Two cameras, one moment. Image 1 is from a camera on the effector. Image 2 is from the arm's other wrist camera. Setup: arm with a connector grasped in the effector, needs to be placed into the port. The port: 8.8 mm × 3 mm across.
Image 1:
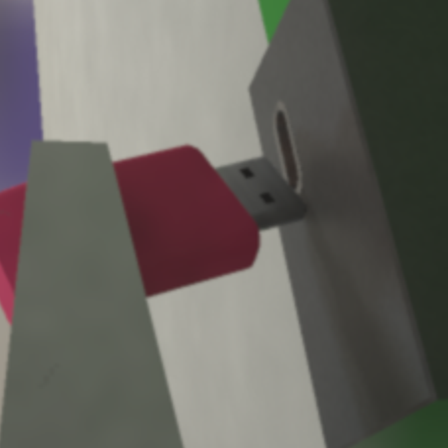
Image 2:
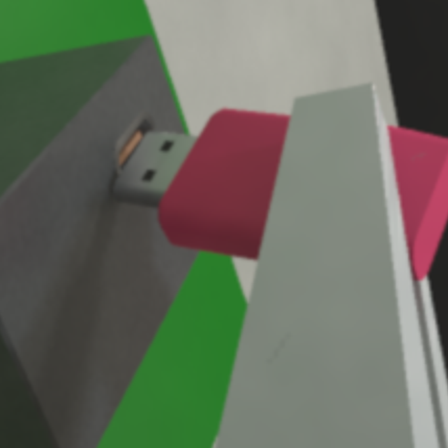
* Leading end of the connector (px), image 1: (283, 187)
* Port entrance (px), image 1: (287, 149)
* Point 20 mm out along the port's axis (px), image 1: (89, 160)
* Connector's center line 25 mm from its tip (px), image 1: (48, 248)
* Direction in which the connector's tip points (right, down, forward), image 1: [0.93, -0.21, 0.31]
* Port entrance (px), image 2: (136, 147)
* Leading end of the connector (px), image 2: (133, 165)
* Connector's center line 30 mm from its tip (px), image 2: (432, 207)
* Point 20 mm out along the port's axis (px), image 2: (329, 117)
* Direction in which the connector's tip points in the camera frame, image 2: [-0.90, -0.09, 0.43]
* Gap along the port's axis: 1.3 mm
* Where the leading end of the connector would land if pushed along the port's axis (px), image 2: (121, 167)
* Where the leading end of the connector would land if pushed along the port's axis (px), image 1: (295, 186)

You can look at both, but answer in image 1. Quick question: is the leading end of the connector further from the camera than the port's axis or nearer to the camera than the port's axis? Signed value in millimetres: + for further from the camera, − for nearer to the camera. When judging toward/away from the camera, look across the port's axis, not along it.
-1.8

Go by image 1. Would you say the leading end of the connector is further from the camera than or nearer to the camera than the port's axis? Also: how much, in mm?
Nearer, 1.8 mm

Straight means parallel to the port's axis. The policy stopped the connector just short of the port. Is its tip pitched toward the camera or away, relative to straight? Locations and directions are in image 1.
Its tip is pitched away from the camera.

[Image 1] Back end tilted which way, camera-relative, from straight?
Toward the camera.

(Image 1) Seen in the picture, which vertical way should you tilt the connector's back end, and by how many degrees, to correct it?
Up, 10°

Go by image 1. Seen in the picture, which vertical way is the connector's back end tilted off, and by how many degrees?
Down, 10°

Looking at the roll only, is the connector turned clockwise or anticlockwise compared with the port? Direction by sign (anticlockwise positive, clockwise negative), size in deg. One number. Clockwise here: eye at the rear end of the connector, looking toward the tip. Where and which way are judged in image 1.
20

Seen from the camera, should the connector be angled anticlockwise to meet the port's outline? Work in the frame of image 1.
No
